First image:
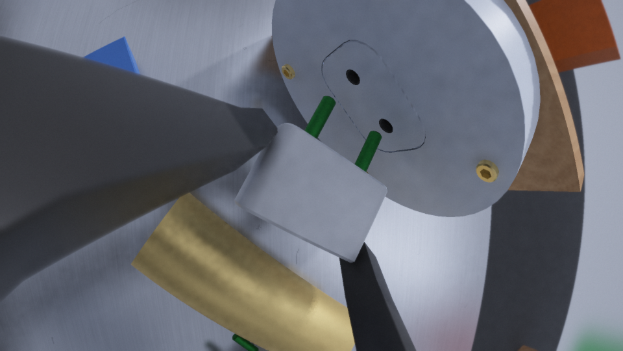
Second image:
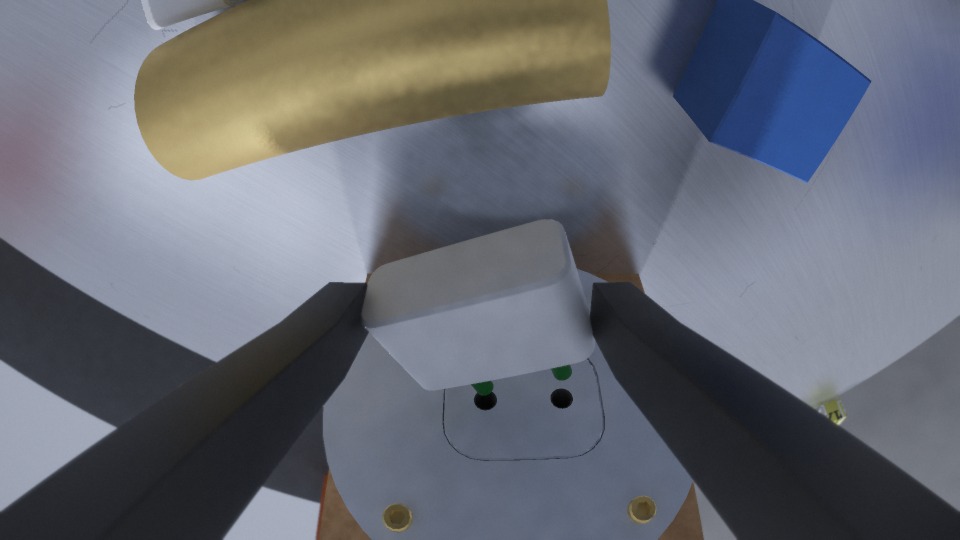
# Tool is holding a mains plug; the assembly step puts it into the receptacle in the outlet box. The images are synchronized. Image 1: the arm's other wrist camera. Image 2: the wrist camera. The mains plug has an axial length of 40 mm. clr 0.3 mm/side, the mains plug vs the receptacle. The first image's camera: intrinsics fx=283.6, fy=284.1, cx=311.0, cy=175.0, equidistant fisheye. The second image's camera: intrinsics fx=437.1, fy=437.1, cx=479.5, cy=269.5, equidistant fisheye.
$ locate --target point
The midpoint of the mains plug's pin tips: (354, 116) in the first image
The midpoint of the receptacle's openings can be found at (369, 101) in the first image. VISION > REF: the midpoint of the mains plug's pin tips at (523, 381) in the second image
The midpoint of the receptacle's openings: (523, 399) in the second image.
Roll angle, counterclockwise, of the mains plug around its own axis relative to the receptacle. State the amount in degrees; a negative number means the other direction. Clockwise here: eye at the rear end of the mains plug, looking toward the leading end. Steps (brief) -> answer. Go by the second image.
Across its leading end, its midline runs from (477, 390) to (572, 371)
Matched to the receptacle, that would run from (477, 390) to (572, 371)
So it's rolled about 0°
Answer: 0
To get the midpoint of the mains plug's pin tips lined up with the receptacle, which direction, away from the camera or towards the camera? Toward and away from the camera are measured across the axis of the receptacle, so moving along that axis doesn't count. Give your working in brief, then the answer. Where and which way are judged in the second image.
The second image: leading end at (523, 381), receptacle at (523, 399)
The first image: leading end at (354, 116), receptacle at (369, 101)
Let g be the gap along the axis, d the offset away from the second image's camera, and s the offset to the right in the second image
s ≈ -0.8 mm
In the second image it looks 4.2 mm out along the axis: 0.45 g + 0.89 d + 0.01 s = 4.2
In the first image it looks 6.7 mm out along the axis: 0.8 g + 0.55 d - 0.23 s = 6.7
Solving: g = 7.5 mm, d = 0.9 mm
Answer: Towards
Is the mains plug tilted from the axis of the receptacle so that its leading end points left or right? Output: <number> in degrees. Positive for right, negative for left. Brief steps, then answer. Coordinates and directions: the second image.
Leading end at (523, 381)
30 mm back along its center line: (477, 305)
If it were straight, that would be at (537, 300)
The difference has a component of 58.2 px left
At about 5.52 px/mm, that's 58.2 / 5.52 = 10.5 mm
Its rear end leans asin(10.5 / 30) = 20° that way, so its leading end points right
Answer: 20
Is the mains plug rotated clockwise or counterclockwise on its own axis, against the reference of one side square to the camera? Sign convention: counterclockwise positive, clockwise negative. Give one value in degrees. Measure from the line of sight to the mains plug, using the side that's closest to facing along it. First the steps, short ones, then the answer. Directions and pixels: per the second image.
Across its leading end, its midline runs from (477, 390) to (572, 371)
Square to the camera, that would run from (481, 406) to (565, 355)
So it's rolled about 24° clockwise
Answer: -24
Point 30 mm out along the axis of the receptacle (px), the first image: (302, 160)
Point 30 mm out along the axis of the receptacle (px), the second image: (536, 329)
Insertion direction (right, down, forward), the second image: [0.00, 0.69, 0.73]
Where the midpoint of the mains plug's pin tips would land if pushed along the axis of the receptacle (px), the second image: (521, 395)
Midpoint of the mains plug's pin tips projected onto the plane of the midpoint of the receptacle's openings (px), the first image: (369, 104)
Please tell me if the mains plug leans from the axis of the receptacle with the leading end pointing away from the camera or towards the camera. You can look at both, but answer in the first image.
Towards
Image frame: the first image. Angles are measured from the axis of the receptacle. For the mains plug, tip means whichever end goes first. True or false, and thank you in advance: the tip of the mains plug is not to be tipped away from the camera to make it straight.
False
